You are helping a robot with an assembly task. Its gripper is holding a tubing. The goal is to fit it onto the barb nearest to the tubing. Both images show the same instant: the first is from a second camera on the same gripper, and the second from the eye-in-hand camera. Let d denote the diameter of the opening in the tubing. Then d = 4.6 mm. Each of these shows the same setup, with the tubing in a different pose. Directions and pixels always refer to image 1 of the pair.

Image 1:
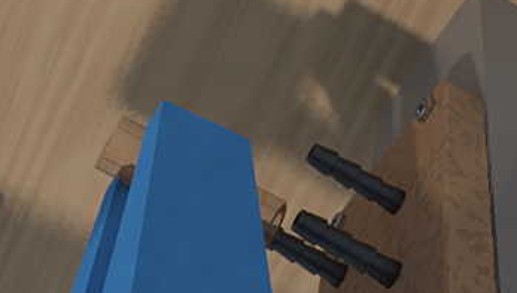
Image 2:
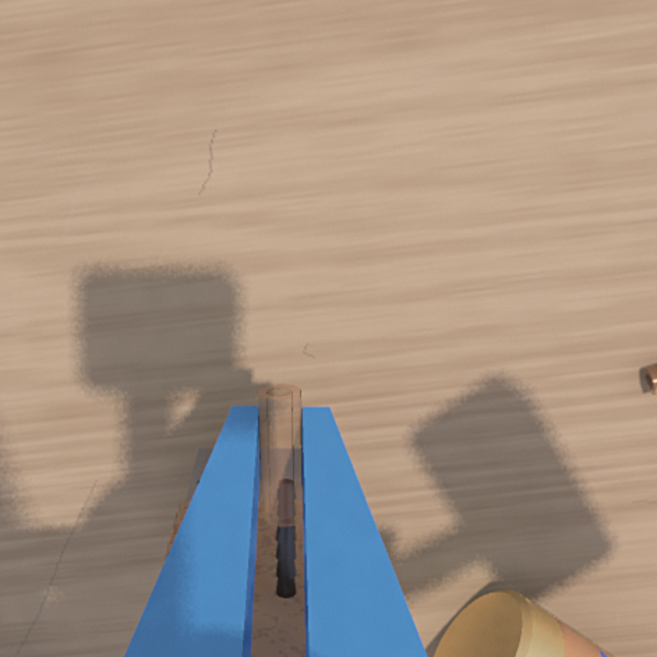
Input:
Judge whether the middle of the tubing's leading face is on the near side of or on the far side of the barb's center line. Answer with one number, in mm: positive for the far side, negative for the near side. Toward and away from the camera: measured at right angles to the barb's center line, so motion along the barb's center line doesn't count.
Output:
-2.5

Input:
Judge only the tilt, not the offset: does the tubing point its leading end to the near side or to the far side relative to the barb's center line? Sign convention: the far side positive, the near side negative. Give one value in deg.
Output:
1

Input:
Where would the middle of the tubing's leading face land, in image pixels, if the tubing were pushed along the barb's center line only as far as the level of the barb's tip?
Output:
(291, 237)

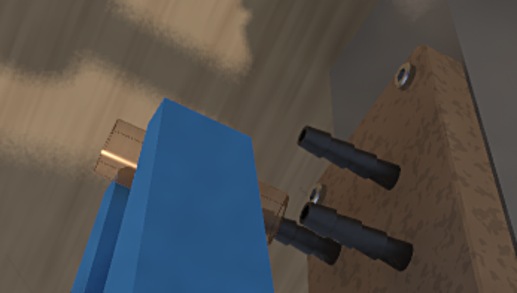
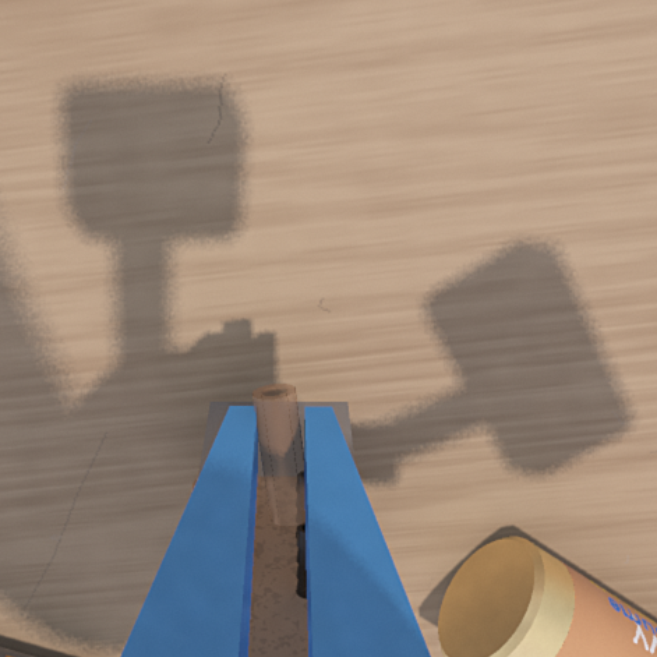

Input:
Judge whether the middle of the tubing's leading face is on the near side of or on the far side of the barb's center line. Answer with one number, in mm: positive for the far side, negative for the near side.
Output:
1.9

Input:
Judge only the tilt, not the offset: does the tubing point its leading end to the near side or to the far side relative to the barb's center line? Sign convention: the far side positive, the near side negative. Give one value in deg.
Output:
-11

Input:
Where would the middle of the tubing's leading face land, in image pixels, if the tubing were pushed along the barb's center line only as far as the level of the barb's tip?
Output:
(293, 227)

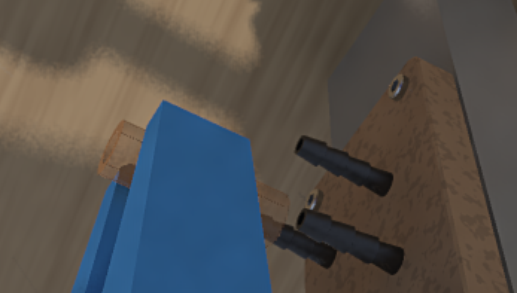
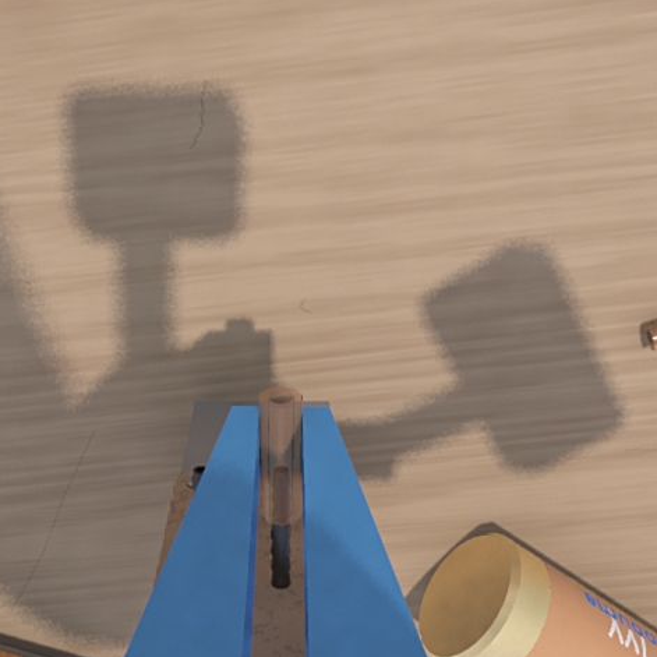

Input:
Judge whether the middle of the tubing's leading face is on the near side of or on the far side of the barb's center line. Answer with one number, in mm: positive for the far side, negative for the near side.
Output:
-2.6

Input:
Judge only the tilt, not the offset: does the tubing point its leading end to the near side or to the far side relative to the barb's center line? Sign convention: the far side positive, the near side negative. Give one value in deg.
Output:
0

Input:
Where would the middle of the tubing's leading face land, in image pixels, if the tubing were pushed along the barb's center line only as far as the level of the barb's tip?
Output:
(302, 232)

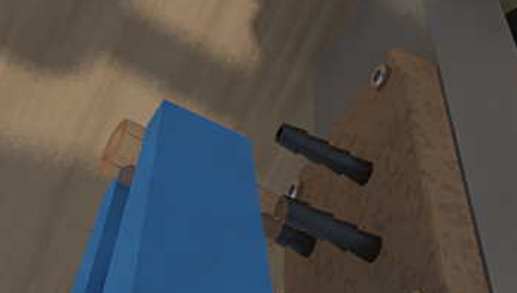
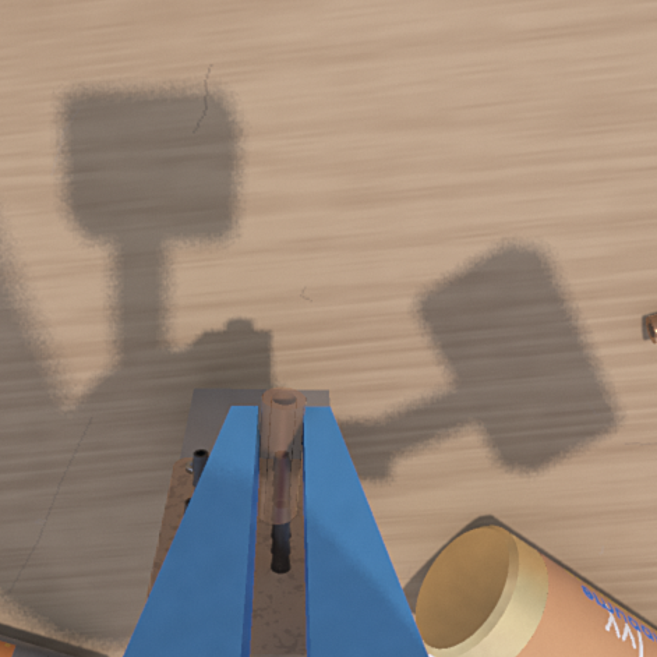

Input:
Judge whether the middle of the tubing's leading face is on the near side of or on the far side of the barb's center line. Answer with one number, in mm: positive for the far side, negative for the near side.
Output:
-2.0

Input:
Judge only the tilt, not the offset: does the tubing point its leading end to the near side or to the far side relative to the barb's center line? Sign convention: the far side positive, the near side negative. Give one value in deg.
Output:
3

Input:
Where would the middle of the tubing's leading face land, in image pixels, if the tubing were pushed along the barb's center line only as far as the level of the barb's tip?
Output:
(275, 225)
